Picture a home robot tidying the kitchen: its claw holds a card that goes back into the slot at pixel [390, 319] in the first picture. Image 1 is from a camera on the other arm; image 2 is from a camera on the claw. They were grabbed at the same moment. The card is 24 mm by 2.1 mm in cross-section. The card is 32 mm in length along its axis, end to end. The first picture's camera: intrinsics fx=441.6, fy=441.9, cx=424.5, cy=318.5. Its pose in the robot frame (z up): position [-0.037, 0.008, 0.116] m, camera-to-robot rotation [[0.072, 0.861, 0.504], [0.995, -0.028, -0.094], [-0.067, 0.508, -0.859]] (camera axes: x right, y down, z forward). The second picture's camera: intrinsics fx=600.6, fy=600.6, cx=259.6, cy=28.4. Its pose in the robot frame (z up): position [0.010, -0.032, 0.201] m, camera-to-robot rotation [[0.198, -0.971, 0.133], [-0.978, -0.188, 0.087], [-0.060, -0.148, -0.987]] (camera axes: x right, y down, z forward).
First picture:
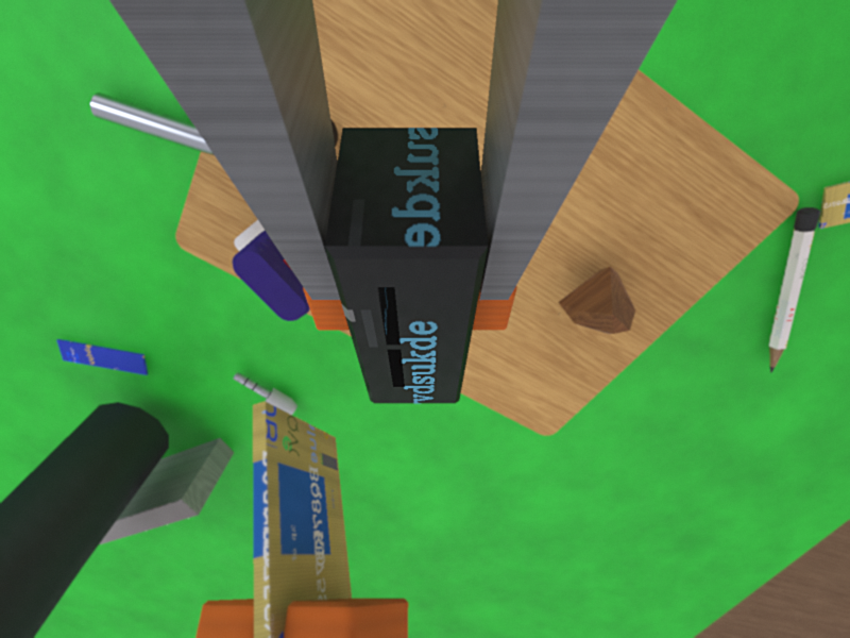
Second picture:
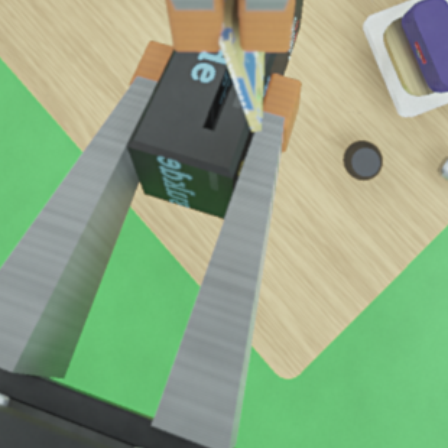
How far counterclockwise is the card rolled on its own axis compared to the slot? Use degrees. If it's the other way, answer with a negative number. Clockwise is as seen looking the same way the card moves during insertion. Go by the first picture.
+16
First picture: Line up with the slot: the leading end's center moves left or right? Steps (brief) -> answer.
Leading end at (299, 422), slot at (390, 319)
Gap along the axis ≈ 28.0 mm
Pushed straight in, it lands at (319, 289)
Its miss has a component of 72.9 px left
Scale that way ≈ 4.66 px/mm
Offset = 72.9 / 4.66 = 15.6 mm
Final answer: Right
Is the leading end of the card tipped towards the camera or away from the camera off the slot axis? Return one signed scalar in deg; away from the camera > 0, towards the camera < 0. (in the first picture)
+2
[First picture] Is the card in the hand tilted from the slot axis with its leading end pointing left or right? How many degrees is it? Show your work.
Leading end at (299, 422)
20 mm back along its center line: (307, 550)
If it were straight, that would be at (279, 553)
The difference has a component of 27.4 px right
At about 6.88 px/mm, that's 27.4 / 6.88 = 4.0 mm
Its rear end leans asin(4.0 / 20) = 12° that way, so its leading end points left
Final answer: 12° left
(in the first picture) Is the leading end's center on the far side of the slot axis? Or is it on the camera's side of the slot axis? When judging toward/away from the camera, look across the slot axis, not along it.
Camera's side
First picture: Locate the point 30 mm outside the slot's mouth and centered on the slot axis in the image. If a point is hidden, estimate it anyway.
(383, 452)
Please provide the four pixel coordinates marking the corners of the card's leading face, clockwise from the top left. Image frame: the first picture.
(252, 404), (265, 400), (335, 436), (325, 439)
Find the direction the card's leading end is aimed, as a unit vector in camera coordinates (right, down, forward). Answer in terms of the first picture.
[-0.20, -0.84, 0.51]
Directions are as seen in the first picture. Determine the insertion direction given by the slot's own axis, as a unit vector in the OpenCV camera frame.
[0.00, -0.86, 0.52]
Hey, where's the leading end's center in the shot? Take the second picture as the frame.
(258, 86)
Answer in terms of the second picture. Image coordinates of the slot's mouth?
(223, 91)
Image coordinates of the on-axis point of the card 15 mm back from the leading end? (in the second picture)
(246, 47)
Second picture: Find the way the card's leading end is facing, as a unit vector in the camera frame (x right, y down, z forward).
[0.18, 0.63, 0.75]
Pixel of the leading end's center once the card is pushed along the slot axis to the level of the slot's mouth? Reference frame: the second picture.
(257, 140)
